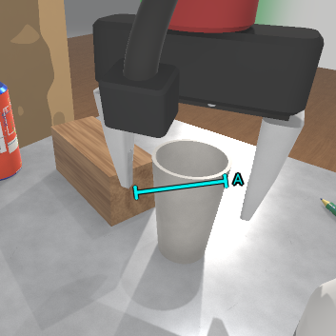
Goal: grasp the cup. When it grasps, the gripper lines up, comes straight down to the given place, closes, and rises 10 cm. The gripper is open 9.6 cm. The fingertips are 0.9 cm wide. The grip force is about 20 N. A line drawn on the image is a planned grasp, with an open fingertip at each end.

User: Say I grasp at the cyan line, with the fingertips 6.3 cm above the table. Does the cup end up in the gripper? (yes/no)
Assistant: yes
